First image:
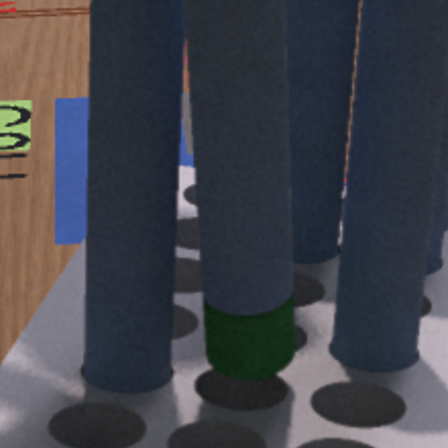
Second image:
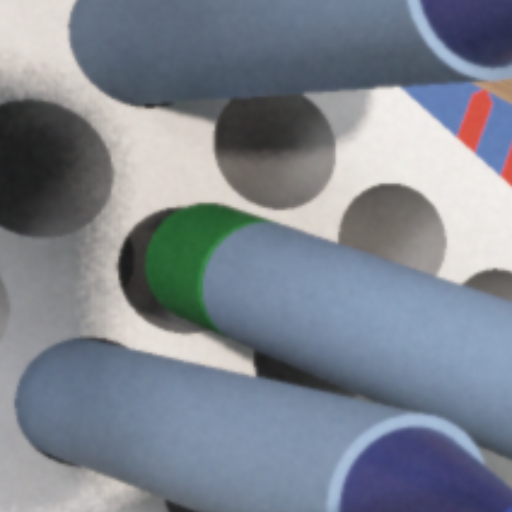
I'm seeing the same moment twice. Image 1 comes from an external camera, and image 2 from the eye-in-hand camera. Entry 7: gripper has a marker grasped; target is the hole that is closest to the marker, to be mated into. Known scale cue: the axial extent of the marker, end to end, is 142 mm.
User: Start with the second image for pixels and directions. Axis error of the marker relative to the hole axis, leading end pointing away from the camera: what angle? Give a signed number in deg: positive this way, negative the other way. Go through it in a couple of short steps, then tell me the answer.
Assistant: Leading end at (203, 261)
50 mm back along its center line: (448, 355)
If it were straight, that would be at (403, 283)
The difference has a component of 55.5 px away from the camera
At about 8.91 px/mm, that's 55.5 / 8.91 = 6.2 mm
Its tail end leans asin(6.2 / 50) = 7° that way, so its leading end points towards the camera
Answer: -7
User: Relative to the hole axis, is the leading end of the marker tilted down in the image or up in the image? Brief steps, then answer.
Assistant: Leading end at (203, 261)
50 mm back along its center line: (448, 355)
If it were straight, that would be at (403, 283)
The difference has a component of 67.4 px down in the image
At about 9.59 px/mm, that's 67.4 / 9.59 = 7.0 mm
Its tail end leans asin(7.0 / 50) = 8° that way, so its leading end points up in the image
Answer: up
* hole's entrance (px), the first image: (241, 387)
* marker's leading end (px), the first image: (250, 356)
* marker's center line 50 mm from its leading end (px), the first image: (238, 96)
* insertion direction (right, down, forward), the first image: [-0.03, 0.88, 0.48]
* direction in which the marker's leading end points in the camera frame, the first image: [0.07, 0.79, 0.61]
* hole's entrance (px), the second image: (186, 270)
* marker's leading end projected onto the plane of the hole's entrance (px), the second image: (185, 259)
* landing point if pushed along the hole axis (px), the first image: (248, 385)
